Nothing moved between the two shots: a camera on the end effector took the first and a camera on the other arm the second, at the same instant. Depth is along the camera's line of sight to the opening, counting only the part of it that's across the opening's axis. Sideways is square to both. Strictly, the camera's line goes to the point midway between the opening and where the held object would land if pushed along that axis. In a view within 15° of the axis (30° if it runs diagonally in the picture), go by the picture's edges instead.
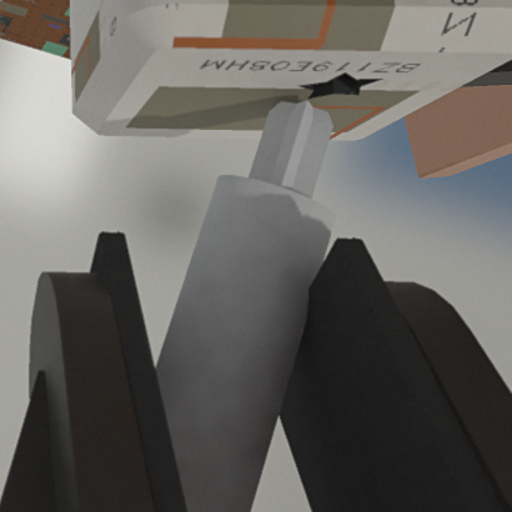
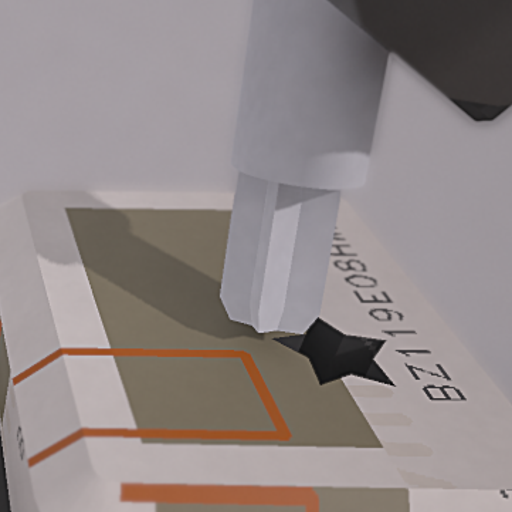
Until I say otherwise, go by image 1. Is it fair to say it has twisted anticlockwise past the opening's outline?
No

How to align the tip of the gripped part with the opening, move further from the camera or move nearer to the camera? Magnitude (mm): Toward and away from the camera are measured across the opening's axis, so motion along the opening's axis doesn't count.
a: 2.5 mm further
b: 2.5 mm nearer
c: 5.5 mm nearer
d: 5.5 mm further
b

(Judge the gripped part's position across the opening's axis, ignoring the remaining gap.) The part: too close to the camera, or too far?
Too far

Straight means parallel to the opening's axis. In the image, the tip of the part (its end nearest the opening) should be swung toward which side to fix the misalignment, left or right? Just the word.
left

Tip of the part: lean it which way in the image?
Left
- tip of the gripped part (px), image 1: [303, 109]
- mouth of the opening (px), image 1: [338, 86]
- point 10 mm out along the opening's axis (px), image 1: [350, 203]
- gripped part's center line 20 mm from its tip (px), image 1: [236, 323]
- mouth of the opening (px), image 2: [336, 351]
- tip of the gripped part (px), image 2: [268, 323]
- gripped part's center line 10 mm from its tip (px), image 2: [297, 144]
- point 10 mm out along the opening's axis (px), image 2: [408, 196]
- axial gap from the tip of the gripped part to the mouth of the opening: 0.8 mm
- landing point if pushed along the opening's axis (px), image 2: [264, 335]
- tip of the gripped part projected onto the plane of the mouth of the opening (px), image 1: [302, 100]
